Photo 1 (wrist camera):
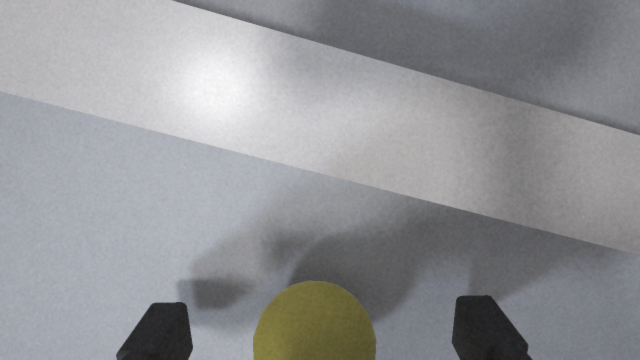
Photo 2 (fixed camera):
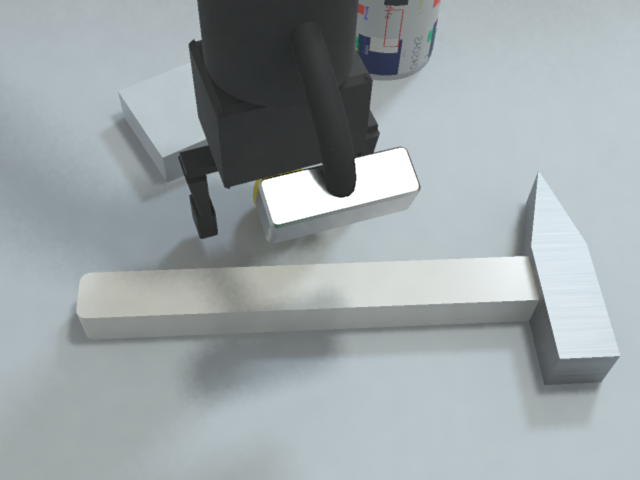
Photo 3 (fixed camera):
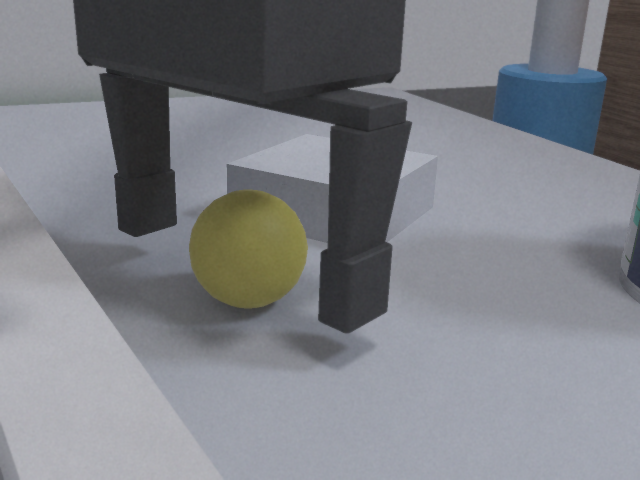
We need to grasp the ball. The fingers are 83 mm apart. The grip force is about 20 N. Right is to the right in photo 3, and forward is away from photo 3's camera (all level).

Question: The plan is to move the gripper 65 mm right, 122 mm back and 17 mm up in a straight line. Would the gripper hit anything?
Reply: Yes
